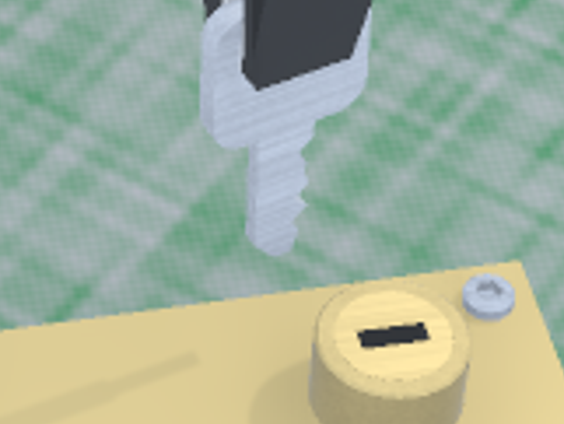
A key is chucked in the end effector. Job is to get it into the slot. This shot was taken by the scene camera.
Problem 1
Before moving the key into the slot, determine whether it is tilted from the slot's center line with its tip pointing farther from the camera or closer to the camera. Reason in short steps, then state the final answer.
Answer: If it were straight, the key would be seen about 42° from end-on
It's seen about 45° from end-on
Its top leans 45 - 42 = 3° farther from the camera, so its tip points closer to the camera
Answer: closer

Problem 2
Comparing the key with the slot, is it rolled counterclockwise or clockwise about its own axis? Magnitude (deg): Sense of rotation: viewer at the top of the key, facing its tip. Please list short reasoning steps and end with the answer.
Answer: Across its tip, its midline runs from [269, 251] to [286, 245]
Matched to the slot, that would run from [268, 249] to [287, 246]
So it's rolled about 15° counterclockwise
Answer: 15° counterclockwise

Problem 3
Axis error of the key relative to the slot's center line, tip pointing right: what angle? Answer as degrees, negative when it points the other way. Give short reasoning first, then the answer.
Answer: Tip at [277, 248]
20 mm back along its center line: [282, 120]
If it were straight, that would be at [289, 126]
The difference has a component of 7.8 px left
At about 9.21 px/mm, that's 7.8 / 9.21 = 0.8 mm
Its top leans asin(0.8 / 20) = 2° that way, so its tip points right
Answer: 2

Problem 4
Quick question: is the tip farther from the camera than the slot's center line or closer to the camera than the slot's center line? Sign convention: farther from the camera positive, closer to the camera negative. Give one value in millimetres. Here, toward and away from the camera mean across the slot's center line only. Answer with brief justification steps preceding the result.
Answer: Tip at [277, 248], slot at [393, 335]
Gap along the axis ≈ 3.1 mm
Pushed straight in, it lands at [275, 266]
Its miss has a component of 54.5 px farther from the camera
Scale that way ≈ 6.63 px/mm
Offset = 54.5 / 6.63 = 8.2 mm
Answer: 8.2
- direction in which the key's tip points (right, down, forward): [0.07, 0.72, 0.69]
